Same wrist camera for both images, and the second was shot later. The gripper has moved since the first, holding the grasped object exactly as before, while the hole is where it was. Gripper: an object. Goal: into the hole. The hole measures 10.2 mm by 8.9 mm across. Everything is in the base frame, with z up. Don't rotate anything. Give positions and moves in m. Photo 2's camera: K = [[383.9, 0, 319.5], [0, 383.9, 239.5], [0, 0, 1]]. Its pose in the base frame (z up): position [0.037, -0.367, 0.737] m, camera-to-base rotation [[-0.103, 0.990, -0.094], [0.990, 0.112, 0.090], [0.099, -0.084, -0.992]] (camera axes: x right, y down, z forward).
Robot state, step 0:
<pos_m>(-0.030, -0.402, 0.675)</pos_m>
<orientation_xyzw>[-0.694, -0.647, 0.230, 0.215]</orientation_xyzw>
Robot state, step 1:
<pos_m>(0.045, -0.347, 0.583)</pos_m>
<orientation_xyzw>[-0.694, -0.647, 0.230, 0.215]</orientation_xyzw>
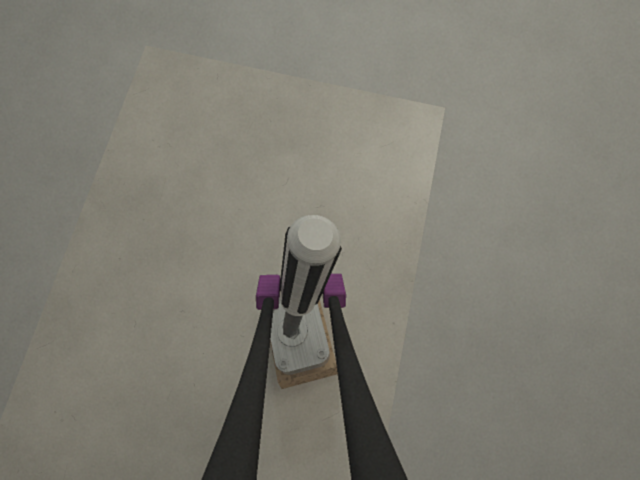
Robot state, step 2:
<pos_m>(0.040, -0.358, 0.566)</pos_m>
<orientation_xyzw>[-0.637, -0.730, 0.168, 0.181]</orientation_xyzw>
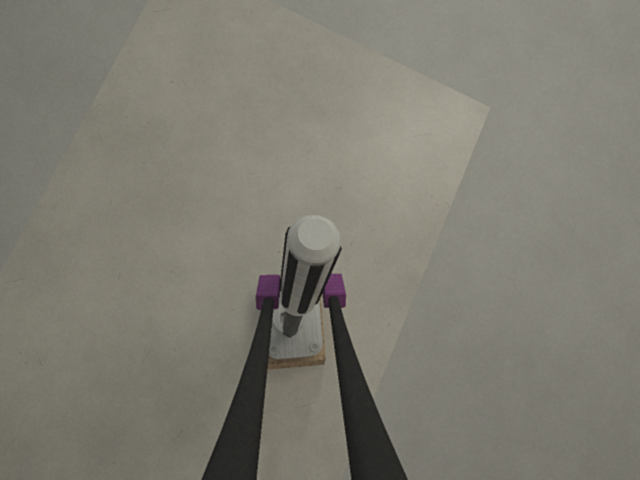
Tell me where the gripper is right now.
(0.040, -0.358, 0.566)
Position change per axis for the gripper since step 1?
(-0.005, -0.011, -0.017)
